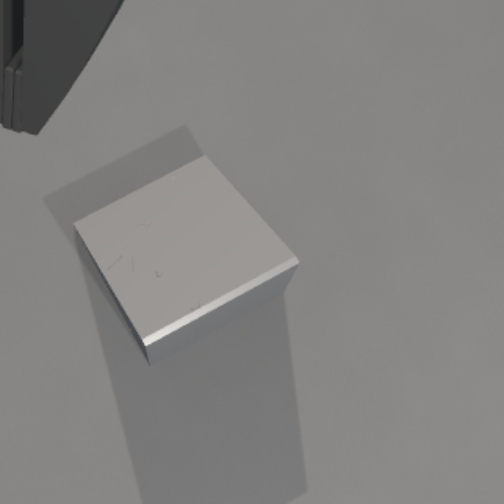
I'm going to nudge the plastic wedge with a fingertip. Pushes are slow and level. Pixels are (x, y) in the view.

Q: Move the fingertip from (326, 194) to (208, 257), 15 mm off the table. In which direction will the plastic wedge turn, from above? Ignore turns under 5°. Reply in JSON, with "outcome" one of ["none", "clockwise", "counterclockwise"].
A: {"outcome": "none"}
